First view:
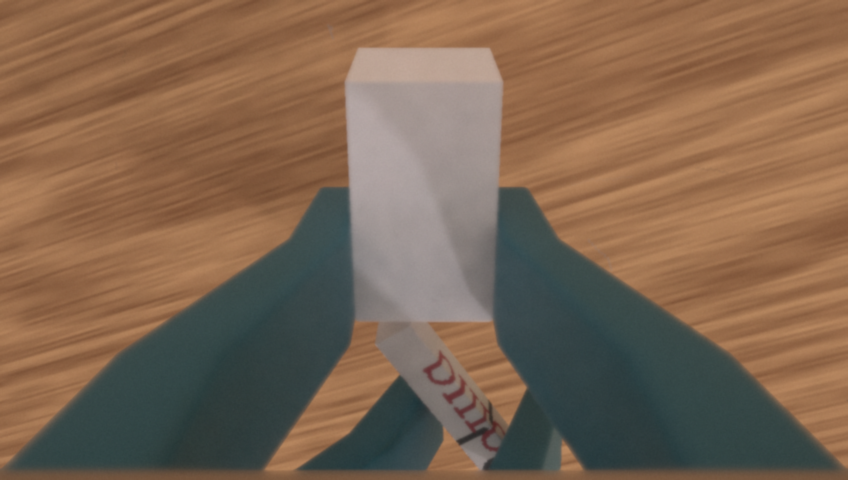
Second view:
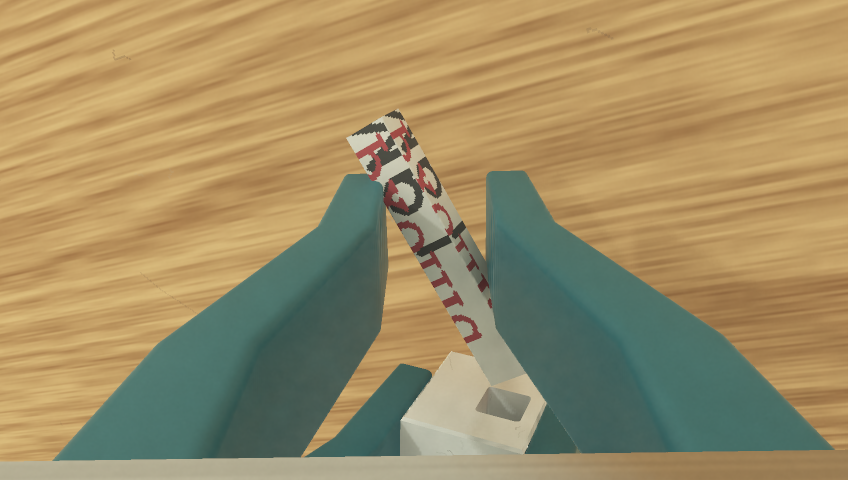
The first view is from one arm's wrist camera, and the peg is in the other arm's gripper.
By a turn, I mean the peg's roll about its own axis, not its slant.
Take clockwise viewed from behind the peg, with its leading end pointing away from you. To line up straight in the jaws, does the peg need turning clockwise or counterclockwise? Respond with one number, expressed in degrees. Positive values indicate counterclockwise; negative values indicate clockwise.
22.5
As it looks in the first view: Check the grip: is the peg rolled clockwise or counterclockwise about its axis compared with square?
counterclockwise
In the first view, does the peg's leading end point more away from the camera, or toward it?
toward
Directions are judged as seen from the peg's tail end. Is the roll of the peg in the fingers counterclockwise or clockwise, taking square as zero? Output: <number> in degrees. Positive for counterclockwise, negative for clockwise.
-22.5
